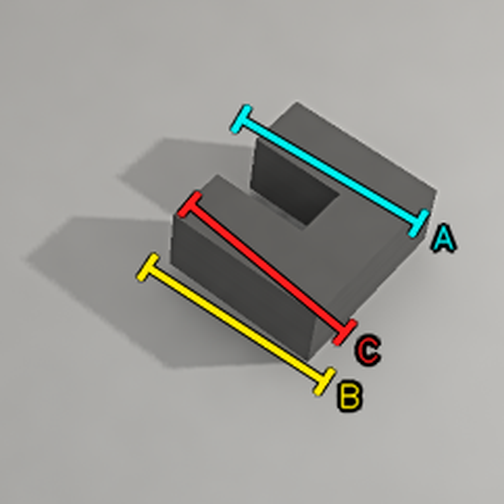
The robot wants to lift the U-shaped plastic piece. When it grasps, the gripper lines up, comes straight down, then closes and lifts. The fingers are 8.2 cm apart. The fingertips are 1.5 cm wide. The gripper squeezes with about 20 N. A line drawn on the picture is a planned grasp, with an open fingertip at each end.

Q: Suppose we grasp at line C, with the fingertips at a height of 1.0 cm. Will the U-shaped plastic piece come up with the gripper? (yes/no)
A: yes
